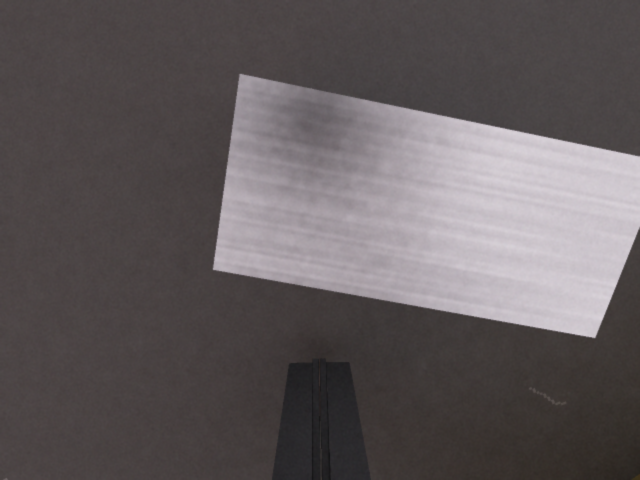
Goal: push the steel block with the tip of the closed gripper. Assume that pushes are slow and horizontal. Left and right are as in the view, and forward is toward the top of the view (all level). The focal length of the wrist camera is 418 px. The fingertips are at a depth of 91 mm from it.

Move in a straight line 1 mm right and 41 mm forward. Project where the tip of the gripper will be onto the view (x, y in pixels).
(326, 195)

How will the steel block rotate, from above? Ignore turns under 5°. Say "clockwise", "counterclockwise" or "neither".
clockwise

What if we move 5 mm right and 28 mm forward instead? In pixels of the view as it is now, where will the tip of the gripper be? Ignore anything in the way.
(346, 255)

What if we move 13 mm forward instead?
(319, 325)

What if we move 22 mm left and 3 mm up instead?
(216, 388)
